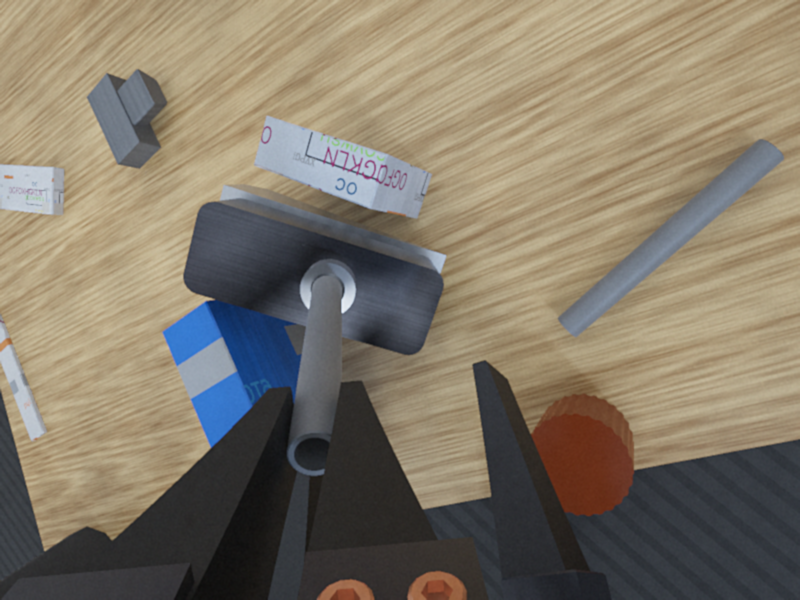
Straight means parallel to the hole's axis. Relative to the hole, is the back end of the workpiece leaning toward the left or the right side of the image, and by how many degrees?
Toward the right side, 4 degrees

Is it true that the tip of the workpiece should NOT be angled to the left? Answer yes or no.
yes

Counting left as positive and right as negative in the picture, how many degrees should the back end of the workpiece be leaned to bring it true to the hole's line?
4°

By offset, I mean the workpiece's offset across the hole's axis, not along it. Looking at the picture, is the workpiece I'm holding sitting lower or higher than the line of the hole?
higher

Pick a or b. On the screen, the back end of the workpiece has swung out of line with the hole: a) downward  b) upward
a

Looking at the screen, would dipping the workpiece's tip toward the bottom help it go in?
Yes

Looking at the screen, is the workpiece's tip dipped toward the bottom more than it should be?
No
